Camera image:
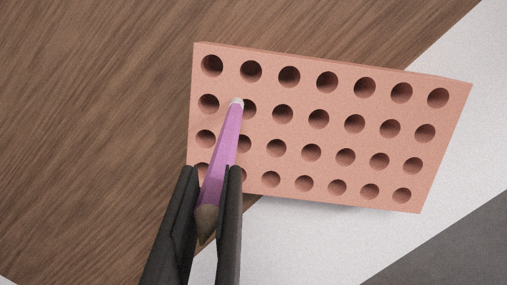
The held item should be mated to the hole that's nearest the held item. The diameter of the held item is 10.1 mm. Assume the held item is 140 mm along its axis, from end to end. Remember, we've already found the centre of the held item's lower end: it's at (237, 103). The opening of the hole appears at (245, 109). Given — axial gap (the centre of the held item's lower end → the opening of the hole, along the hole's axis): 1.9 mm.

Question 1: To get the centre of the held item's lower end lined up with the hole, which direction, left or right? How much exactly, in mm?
Right, 6 mm

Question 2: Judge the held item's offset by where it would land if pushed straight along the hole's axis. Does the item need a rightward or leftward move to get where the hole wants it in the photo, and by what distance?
Rightward, 6 mm

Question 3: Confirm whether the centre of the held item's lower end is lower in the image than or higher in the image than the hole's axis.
Higher

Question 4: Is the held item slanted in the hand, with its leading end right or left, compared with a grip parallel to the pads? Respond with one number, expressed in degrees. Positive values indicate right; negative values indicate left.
1

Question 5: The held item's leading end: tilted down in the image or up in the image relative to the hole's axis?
Up

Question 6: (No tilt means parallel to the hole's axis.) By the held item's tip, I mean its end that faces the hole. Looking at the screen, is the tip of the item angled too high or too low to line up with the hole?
Too high

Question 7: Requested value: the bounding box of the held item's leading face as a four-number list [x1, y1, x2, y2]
[231, 98, 242, 109]

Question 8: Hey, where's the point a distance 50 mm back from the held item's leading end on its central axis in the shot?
(231, 127)

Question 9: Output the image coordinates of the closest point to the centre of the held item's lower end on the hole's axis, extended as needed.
(245, 110)

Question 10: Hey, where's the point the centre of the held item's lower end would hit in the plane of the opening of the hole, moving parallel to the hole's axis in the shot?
(237, 103)

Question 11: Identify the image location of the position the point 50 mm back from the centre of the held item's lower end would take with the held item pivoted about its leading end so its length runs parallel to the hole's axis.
(232, 124)

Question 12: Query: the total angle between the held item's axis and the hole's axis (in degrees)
2 deg
